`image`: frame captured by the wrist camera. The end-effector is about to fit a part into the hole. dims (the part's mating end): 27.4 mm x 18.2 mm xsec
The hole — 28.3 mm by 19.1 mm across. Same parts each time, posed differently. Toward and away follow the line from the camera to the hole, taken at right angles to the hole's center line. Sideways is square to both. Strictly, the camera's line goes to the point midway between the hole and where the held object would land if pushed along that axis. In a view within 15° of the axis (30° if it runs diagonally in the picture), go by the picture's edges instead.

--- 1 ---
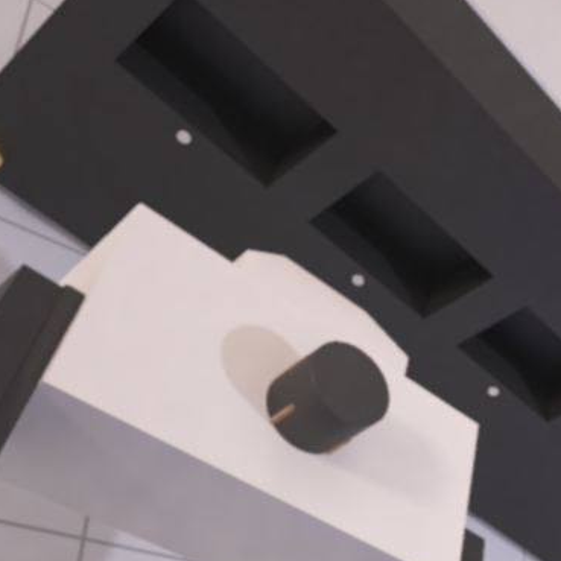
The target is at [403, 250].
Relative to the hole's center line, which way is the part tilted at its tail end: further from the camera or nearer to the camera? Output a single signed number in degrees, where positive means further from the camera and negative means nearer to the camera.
0.4
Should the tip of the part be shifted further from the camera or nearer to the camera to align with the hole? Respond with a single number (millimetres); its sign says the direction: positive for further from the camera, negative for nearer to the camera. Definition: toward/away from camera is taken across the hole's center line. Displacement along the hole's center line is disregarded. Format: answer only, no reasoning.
7
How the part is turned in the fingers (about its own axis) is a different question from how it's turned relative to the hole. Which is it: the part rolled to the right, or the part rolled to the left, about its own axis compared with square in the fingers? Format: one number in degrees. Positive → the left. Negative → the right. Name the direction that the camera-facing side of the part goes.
2.3
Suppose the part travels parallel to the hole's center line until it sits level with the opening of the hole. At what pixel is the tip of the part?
[351, 196]

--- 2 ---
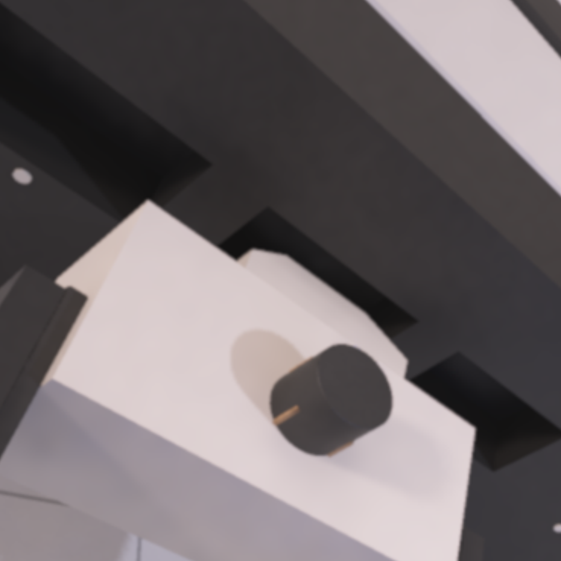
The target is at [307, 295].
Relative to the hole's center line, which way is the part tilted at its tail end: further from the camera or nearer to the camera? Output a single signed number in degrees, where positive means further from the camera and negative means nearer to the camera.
0.0
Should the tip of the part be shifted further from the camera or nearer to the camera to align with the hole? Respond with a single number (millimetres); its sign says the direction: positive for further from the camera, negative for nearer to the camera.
0
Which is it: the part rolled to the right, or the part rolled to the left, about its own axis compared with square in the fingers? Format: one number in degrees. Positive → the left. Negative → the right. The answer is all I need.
0.0
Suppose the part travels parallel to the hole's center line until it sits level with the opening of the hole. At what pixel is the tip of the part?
[307, 295]

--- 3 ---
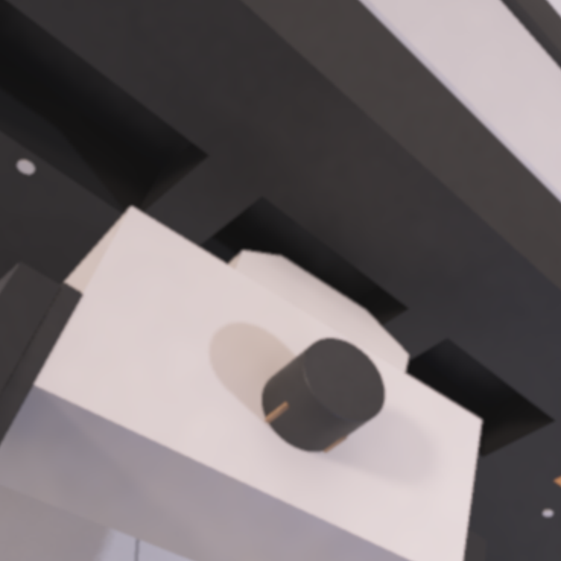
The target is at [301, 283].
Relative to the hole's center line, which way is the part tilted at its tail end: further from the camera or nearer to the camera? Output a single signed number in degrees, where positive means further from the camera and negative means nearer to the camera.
0.0
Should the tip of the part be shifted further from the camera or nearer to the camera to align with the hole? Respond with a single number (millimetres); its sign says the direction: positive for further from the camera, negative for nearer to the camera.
3
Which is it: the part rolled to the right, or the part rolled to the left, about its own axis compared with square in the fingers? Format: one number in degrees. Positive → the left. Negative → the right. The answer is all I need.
4.9
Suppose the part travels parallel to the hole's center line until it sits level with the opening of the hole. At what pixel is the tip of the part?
[315, 272]

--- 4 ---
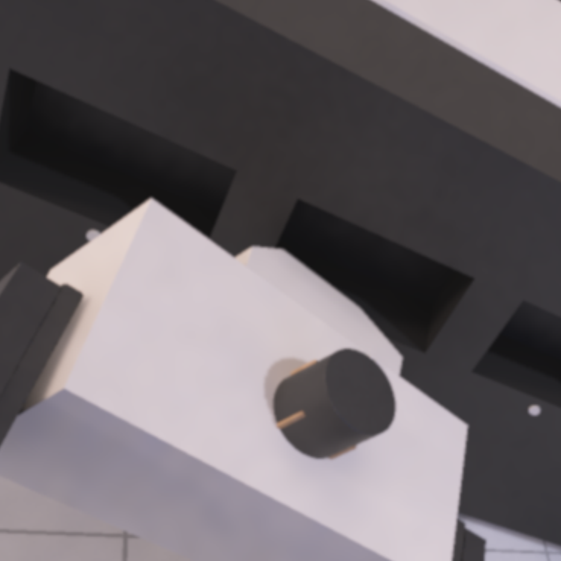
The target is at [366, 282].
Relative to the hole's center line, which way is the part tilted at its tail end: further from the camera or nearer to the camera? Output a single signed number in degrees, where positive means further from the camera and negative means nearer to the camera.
6.2
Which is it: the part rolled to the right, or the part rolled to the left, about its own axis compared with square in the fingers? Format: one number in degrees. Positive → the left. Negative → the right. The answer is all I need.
-3.5
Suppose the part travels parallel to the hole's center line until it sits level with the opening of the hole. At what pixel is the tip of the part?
[307, 271]
